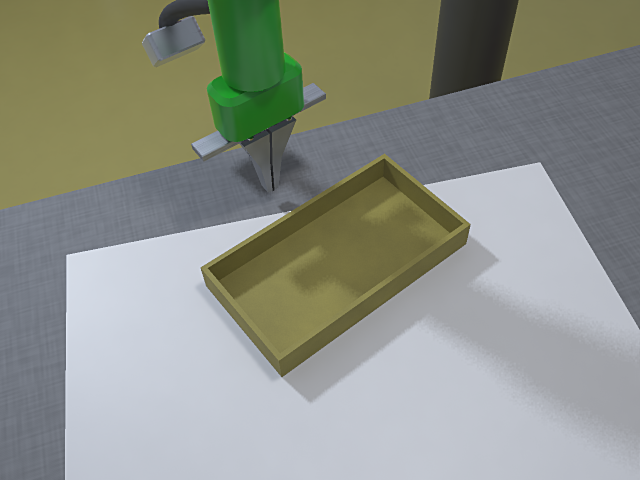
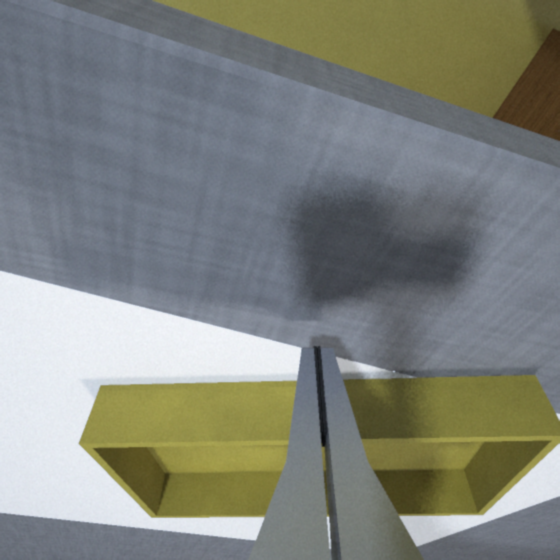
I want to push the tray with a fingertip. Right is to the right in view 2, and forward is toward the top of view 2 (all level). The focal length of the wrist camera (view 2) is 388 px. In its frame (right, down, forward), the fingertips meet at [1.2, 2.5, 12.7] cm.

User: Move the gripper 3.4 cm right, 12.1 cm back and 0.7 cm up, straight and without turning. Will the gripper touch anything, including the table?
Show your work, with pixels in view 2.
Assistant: Path of the gripper's tip: [316, 354] to [366, 498]
Height above the table: 1.5 cm to 2.2 cm
After 3.6 cm, a finger hits the tray at [352, 439].
Answer: Yes
